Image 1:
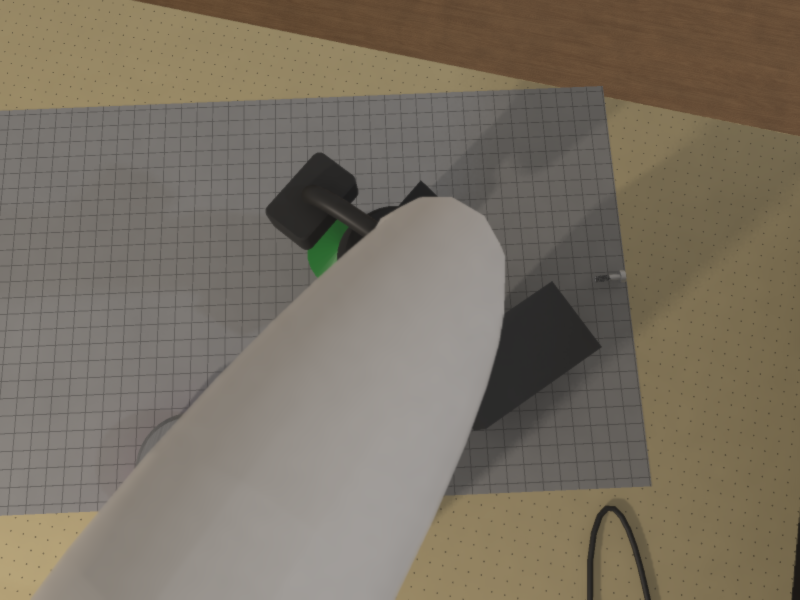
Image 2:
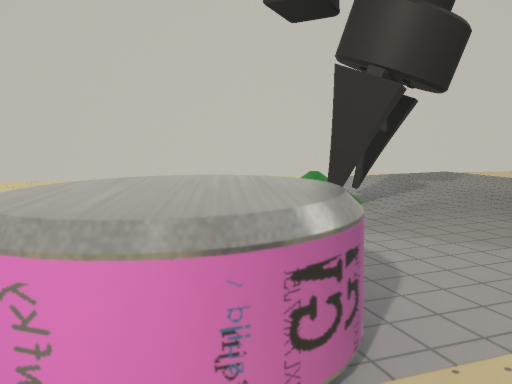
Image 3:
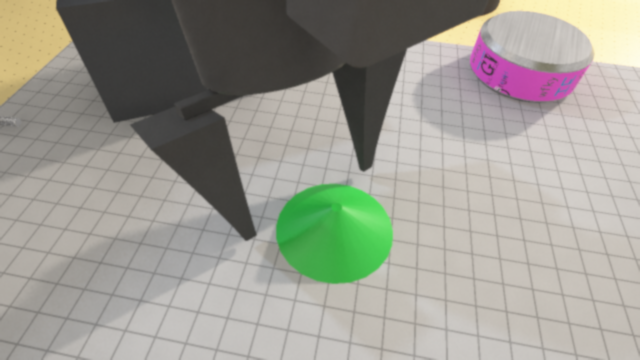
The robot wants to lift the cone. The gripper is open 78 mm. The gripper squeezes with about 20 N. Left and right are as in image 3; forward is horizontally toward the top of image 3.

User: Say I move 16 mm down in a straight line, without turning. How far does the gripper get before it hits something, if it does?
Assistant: About 6 mm
